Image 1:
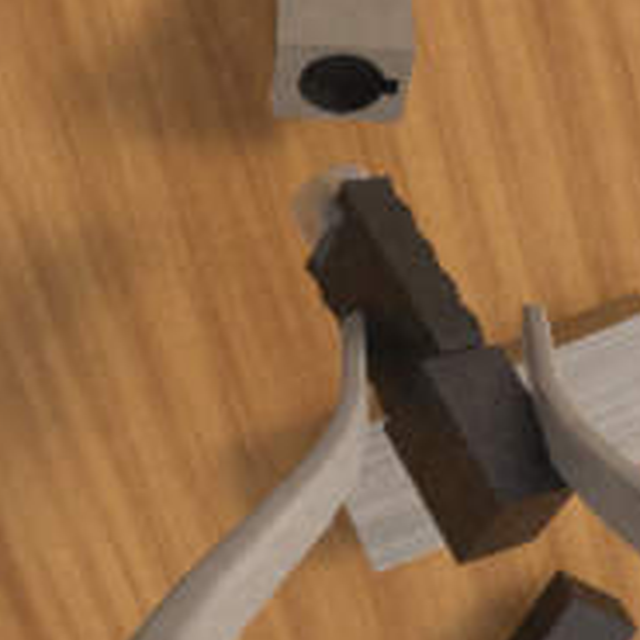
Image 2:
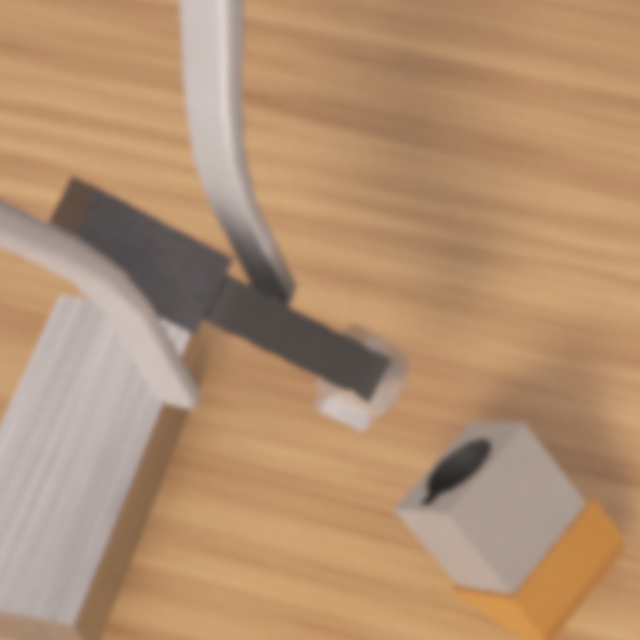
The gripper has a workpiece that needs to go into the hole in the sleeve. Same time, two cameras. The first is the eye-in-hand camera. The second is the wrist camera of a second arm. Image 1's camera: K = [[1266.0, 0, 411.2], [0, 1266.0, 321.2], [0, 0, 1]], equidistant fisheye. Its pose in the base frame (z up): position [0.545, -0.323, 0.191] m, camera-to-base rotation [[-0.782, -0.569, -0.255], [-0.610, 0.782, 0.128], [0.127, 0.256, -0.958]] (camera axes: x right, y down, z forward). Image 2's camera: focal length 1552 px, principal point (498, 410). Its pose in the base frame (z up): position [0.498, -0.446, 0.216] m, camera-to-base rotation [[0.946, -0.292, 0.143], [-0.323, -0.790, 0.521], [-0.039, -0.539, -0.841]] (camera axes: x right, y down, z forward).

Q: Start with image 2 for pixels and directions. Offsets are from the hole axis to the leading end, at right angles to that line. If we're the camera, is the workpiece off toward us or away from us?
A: away from us
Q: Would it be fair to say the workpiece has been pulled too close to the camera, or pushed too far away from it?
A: pushed
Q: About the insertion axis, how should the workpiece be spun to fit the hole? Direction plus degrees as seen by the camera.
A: CCW 14°
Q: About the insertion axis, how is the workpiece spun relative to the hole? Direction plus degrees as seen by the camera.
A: CW 14°
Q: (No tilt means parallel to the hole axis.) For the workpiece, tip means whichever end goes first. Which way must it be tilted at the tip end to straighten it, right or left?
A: left
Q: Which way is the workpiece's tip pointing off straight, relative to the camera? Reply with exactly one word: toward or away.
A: away
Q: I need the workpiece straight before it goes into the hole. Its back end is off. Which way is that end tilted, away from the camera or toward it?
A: Toward the camera.
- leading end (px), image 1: (329, 194)
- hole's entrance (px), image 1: (341, 84)
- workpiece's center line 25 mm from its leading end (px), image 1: (406, 328)
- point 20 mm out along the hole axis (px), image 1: (343, 188)
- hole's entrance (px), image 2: (458, 466)
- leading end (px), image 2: (384, 382)
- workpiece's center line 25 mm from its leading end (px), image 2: (254, 316)
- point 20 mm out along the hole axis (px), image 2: (384, 374)
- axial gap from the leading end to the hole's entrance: 17 mm
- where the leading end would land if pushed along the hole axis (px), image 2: (447, 459)
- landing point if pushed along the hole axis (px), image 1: (328, 107)
